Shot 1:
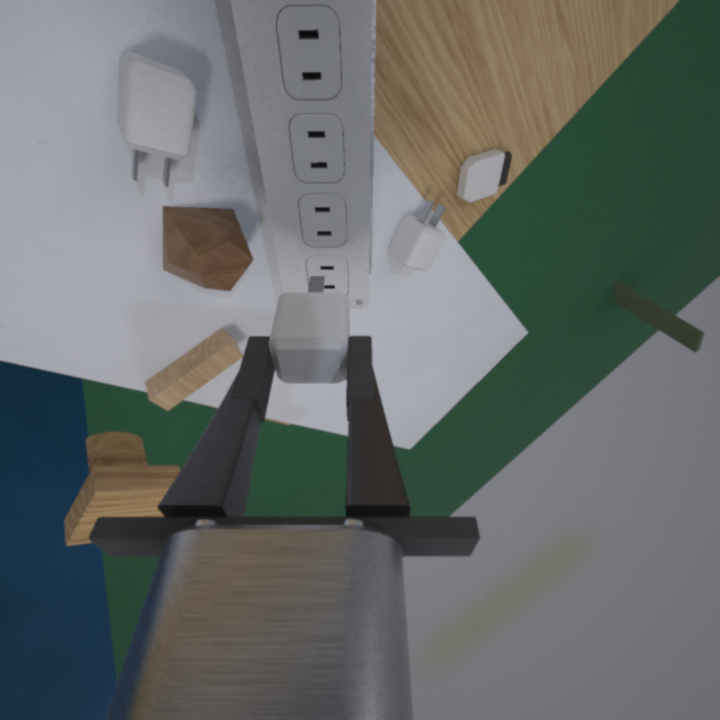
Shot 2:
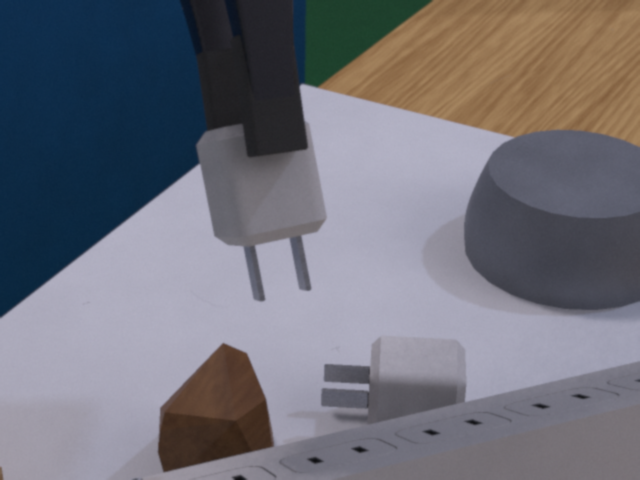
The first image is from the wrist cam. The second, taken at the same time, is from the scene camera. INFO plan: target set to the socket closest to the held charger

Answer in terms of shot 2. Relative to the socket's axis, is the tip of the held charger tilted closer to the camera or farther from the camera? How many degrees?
farther, 0.3°

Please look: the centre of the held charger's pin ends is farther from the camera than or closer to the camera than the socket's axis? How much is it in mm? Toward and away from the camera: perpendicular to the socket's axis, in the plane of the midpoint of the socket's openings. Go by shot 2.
closer, 2.5 mm

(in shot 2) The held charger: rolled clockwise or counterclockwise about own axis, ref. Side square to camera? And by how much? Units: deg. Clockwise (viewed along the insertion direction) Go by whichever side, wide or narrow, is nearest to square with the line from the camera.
counterclockwise, 15.7°

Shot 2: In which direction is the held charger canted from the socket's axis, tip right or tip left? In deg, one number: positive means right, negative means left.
1.6

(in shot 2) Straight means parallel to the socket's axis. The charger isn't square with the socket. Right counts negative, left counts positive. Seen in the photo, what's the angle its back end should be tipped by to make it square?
-1.6°

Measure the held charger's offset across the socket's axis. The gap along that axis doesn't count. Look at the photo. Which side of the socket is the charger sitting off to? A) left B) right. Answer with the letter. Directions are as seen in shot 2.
A

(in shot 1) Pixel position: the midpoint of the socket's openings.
[323, 221]

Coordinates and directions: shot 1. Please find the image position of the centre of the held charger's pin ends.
[318, 288]

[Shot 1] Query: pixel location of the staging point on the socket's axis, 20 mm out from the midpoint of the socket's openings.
[320, 242]

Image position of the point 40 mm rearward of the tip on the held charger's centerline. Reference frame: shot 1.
[311, 355]

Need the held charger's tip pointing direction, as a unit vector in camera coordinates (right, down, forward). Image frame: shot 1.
[0.00, -0.75, 0.66]

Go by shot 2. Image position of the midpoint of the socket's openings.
[337, 454]

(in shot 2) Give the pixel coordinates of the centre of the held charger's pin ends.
[282, 295]

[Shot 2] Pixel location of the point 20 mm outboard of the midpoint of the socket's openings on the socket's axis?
[325, 381]

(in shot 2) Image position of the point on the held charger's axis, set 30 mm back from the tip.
[260, 182]

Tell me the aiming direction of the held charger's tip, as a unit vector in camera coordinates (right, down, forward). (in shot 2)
[0.19, 0.98, 0.08]

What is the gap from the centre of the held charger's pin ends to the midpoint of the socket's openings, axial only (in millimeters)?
44.6 mm

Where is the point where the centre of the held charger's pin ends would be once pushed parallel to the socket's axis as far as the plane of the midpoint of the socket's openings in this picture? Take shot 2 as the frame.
[310, 461]

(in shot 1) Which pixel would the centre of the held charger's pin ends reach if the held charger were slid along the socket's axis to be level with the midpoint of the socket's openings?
[325, 236]
